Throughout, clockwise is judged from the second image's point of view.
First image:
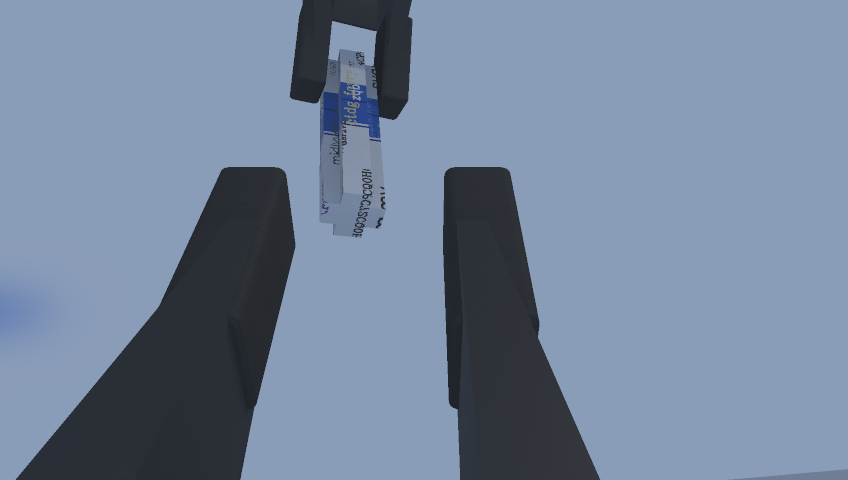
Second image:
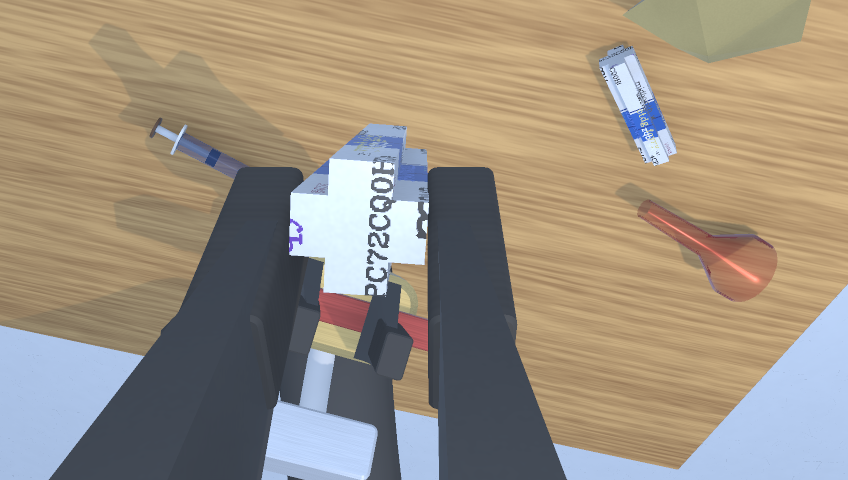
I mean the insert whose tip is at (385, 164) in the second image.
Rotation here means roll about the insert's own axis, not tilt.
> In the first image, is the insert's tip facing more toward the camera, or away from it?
Toward
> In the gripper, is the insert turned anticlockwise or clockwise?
Clockwise
